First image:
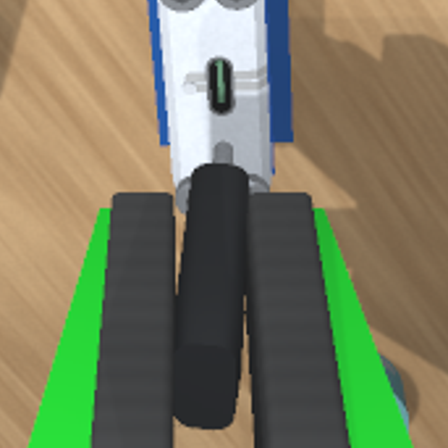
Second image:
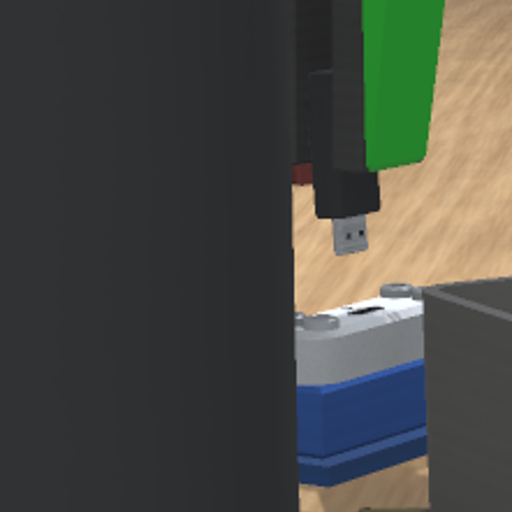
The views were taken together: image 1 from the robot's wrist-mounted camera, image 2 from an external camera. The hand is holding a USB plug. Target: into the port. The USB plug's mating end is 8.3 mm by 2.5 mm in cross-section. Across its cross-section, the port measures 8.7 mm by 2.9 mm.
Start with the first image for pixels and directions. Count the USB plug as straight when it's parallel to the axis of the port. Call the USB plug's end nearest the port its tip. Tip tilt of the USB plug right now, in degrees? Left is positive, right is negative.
-3.0°

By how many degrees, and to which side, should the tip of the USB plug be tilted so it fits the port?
3.0° to the left

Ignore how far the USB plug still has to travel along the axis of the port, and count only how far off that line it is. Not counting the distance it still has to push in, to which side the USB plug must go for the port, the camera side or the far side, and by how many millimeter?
To the camera side, 4.1 mm.

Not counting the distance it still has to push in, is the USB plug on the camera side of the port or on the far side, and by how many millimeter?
On the far side, 4.1 mm.

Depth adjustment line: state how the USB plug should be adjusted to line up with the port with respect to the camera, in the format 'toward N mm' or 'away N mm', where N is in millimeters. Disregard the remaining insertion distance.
toward 4.1 mm
